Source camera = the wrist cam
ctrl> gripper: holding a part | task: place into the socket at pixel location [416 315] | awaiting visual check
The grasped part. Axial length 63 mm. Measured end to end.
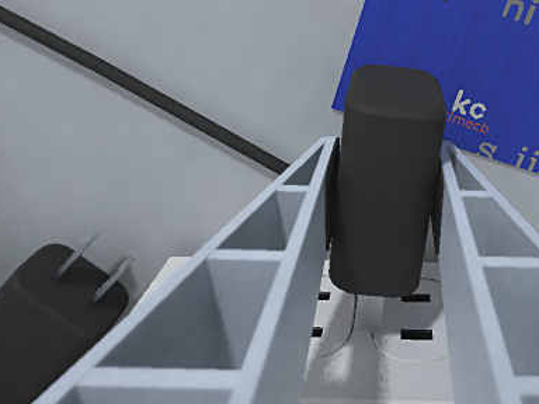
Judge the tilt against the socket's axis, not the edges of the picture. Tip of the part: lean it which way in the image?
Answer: Right
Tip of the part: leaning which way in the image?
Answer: Left
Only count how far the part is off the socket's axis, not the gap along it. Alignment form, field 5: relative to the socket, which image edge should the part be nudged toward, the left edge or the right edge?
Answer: Right edge
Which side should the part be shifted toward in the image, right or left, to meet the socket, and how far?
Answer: Right, 12.8 mm
